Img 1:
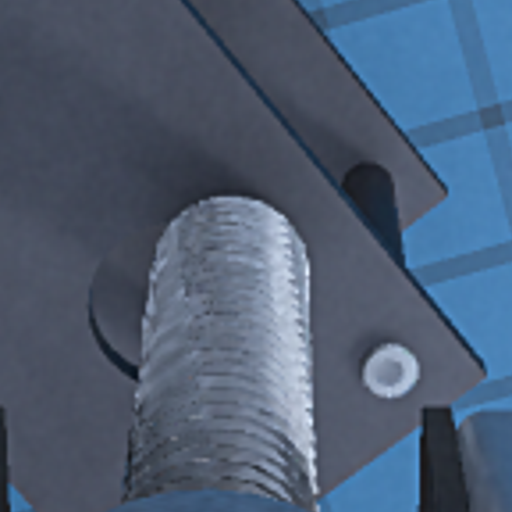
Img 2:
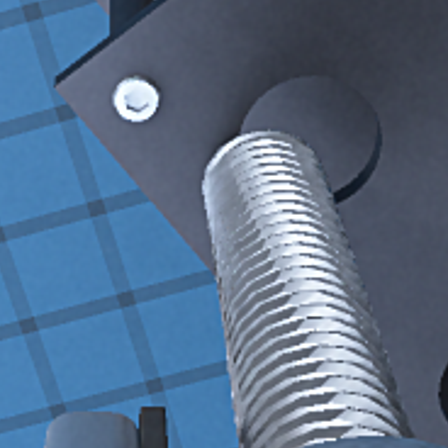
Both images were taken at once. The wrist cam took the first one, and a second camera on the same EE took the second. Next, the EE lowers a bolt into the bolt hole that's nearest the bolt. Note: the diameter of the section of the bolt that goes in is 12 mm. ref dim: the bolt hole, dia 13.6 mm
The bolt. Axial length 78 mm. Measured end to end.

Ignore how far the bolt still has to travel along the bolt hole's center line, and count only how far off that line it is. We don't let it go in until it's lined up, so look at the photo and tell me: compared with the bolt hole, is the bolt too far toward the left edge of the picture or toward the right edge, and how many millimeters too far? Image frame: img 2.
Toward the left edge, 5.2 mm

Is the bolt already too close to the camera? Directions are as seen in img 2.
No

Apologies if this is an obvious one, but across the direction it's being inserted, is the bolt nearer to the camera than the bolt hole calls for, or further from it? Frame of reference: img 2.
further

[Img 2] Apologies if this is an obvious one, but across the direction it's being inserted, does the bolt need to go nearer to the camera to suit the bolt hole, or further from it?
nearer
